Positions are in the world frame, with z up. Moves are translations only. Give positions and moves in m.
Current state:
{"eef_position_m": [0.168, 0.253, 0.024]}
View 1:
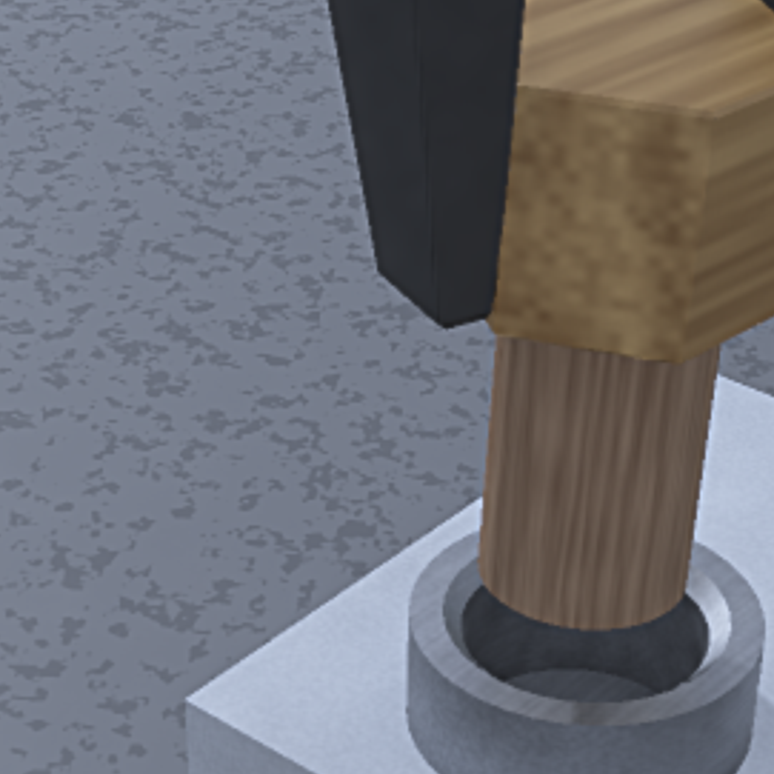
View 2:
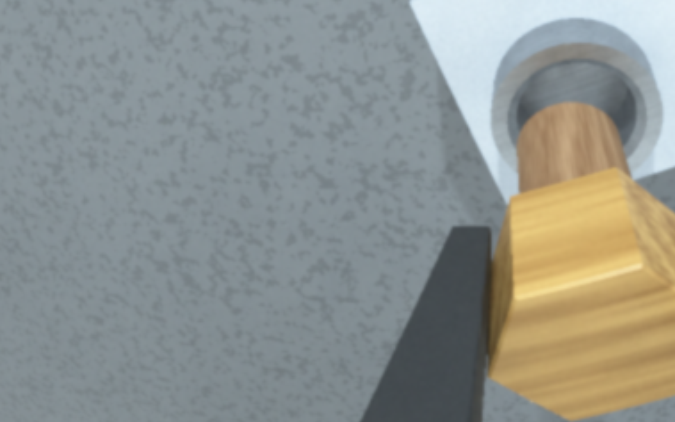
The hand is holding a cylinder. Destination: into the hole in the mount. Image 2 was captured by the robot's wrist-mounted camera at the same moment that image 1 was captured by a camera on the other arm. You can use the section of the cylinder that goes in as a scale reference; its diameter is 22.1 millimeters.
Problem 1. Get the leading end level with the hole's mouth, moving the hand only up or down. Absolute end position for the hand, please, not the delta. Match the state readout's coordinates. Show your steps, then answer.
Now at [0.168, 0.253, 0.024]
Move by [0.000, 0.000, -0.008]
x: 0.168 + 0.000 = 0.168
y: 0.253 + 0.000 = 0.253
z: 0.024 - 0.008 = 0.016
Final answer: [0.168, 0.253, 0.016]
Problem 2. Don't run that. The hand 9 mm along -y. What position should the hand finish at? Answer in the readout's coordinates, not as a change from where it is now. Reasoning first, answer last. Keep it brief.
Now at [0.168, 0.253, 0.024]
Move by [0.000, -0.009, 0.000]
x: 0.168 + 0.000 = 0.168
y: 0.253 - 0.009 = 0.244
z: 0.024 + 0.000 = 0.024
Final answer: [0.168, 0.244, 0.024]
